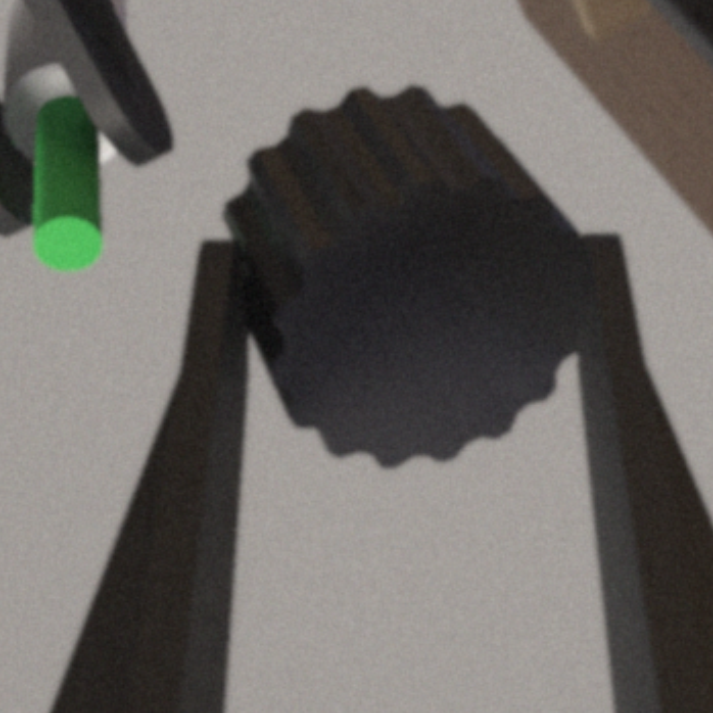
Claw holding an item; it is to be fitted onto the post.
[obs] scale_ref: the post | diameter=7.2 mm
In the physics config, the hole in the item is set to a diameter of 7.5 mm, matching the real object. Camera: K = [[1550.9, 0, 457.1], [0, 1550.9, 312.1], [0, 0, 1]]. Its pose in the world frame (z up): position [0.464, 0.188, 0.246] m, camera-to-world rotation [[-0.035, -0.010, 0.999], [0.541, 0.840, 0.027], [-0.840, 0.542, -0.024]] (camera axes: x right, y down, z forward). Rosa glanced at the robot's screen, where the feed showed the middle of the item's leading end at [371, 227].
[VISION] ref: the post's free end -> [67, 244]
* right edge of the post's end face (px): [102, 240]
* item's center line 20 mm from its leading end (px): [435, 326]
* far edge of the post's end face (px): [73, 270]
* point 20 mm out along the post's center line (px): [68, 369]
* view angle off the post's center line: 37.0 degrees
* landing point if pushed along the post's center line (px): [367, 208]
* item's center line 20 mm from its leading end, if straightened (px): [401, 348]
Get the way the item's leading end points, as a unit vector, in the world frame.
[0.79, -0.61, -0.01]
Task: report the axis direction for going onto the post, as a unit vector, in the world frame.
[0.76, -0.62, -0.20]
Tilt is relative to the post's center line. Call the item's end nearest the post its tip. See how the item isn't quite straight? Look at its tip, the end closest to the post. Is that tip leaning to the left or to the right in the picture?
Left
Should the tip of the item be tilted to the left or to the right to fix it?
The tip should be tilted to the right.
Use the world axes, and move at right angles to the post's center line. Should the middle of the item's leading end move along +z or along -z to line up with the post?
+z
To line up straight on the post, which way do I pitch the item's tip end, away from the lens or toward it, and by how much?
Toward the lens, 5.9°
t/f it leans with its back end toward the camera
true
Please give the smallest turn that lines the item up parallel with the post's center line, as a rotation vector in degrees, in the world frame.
[7, 9, -1]
